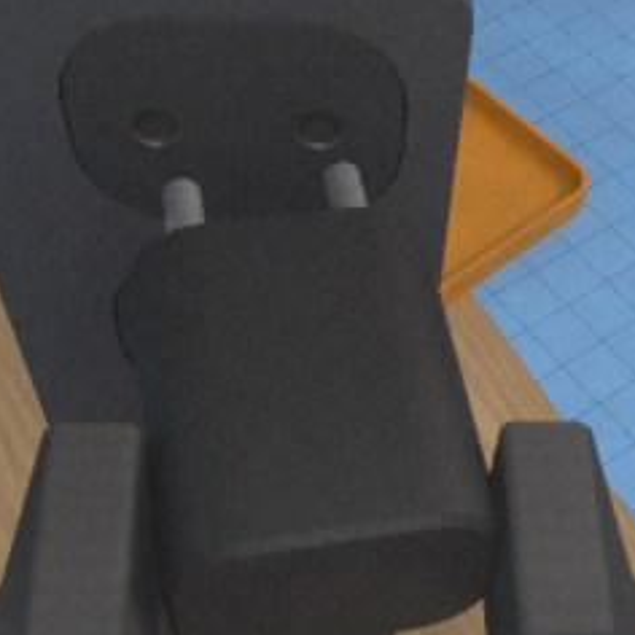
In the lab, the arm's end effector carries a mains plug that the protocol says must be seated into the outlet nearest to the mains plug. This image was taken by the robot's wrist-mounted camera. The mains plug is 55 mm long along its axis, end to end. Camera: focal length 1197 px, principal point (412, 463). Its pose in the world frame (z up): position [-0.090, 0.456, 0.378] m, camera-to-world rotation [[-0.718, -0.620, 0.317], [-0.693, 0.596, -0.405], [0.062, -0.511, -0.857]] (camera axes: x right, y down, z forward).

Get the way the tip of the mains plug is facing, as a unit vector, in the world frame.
[0.82, -0.57, -0.01]
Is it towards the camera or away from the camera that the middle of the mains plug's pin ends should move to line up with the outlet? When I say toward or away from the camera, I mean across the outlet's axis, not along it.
Towards
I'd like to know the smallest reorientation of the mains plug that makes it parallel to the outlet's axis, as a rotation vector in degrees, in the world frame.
[0, 0, -9]
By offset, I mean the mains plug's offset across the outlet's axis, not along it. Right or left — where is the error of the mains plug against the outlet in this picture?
Right
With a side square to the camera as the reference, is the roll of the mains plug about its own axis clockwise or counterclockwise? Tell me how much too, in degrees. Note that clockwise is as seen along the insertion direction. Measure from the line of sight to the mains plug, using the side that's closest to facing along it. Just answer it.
Clockwise, 5°
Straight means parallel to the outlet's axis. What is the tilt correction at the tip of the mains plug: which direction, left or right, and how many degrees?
Right, 9°
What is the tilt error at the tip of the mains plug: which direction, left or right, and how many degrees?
Left, 9°
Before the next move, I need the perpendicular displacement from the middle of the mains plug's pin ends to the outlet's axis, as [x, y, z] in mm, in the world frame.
[1.8, 1.9, 4.4]
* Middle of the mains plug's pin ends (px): (261, 181)
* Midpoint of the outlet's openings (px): (237, 129)
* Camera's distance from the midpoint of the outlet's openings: 14.7 cm
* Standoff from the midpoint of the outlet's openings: 3.9 mm
